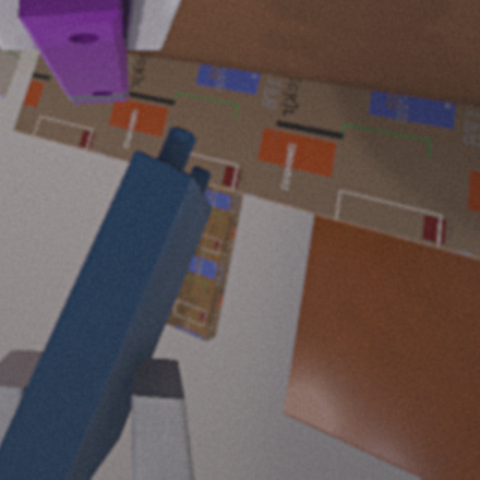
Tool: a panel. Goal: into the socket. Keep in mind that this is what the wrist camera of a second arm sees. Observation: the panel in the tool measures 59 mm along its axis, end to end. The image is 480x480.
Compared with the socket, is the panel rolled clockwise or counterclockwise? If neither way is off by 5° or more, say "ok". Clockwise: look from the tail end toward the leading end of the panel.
Counterclockwise

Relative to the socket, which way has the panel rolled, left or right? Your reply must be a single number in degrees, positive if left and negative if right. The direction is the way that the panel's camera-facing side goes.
11

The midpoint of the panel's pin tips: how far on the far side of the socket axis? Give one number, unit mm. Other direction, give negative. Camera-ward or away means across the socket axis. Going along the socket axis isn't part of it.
7.3

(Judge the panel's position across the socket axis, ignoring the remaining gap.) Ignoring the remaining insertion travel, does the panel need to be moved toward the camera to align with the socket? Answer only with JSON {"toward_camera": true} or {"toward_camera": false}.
{"toward_camera": true}

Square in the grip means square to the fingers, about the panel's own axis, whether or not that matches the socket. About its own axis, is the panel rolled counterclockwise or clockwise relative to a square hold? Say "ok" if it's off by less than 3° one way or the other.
Counterclockwise
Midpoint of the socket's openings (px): (94, 71)
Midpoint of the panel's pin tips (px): (195, 153)
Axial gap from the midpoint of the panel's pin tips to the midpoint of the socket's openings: 16.3 mm
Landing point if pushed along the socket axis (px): (186, 74)
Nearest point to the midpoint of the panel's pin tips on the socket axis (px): (98, 153)
